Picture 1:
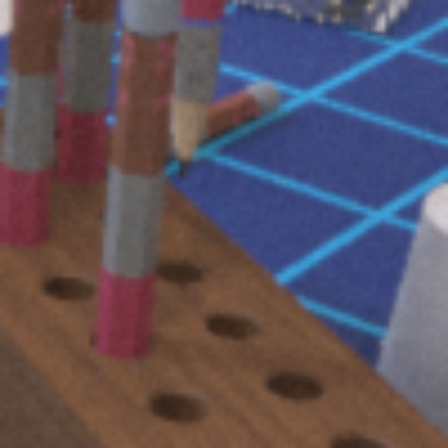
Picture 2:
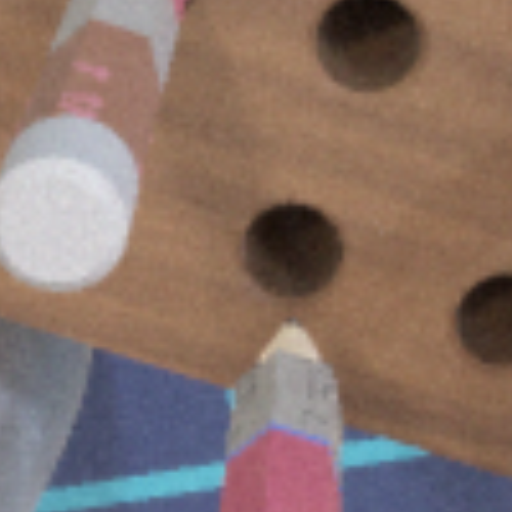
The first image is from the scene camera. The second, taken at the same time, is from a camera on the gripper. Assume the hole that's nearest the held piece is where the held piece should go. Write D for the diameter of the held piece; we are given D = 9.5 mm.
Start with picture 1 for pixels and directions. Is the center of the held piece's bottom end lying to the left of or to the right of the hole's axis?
Left

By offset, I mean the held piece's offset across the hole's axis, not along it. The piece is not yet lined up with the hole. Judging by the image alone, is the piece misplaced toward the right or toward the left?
Toward the left

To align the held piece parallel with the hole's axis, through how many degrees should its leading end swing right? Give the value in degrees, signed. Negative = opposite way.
0.0

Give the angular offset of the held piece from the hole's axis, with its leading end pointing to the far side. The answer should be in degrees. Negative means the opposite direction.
0.0

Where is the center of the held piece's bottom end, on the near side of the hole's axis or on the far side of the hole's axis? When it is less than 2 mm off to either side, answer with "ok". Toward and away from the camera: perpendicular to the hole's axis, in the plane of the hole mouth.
ok
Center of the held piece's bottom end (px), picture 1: [182, 177]
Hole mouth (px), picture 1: [179, 269]
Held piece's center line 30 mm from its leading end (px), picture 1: [197, 25]
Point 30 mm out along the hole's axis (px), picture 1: [193, 121]
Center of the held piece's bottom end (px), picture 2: [293, 321]
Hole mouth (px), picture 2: [291, 254]
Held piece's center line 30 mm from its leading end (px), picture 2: [284, 468]
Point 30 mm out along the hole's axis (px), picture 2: [282, 379]
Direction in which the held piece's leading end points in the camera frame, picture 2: [0.00, -0.42, 0.91]
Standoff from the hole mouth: 18.8 mm
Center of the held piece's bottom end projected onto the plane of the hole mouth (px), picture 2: [298, 247]
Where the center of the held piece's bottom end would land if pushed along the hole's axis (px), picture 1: [174, 268]
